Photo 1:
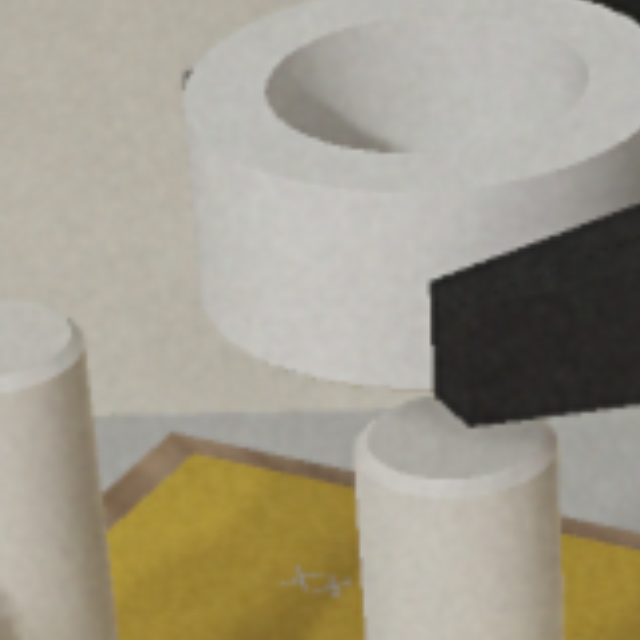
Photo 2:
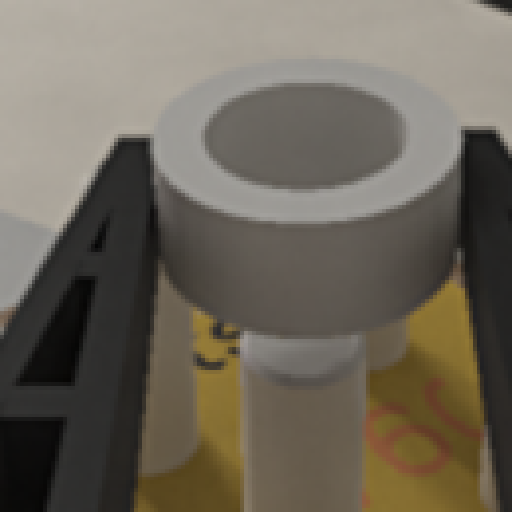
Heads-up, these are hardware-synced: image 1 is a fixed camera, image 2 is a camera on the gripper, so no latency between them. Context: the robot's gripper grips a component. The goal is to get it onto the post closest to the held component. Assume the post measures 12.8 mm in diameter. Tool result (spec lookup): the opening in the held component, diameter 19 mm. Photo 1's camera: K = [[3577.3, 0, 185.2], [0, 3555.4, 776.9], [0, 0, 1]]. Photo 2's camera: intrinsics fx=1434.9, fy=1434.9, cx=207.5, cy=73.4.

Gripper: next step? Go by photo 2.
It's lined up and straight, so guide it straight on.

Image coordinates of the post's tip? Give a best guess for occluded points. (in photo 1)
[455, 435]

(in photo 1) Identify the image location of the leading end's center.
[434, 275]

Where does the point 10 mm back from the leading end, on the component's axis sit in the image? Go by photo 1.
[428, 126]

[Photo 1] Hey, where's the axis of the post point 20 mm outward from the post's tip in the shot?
[440, 142]

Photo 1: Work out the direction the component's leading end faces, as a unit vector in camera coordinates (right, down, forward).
[0.08, 0.81, 0.58]

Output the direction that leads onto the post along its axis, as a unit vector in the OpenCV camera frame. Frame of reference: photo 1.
[0.08, 0.82, 0.57]

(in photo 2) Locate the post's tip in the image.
[303, 338]

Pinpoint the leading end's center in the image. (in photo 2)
[308, 245]

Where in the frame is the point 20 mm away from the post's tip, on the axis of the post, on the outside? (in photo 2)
[303, 172]

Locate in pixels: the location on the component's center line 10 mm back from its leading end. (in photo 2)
[305, 158]

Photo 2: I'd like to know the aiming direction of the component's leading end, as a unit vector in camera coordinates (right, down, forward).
[0.06, 0.87, 0.49]

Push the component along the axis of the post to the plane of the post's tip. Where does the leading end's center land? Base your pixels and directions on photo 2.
[307, 334]

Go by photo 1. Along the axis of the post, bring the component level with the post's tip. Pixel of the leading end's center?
[442, 434]
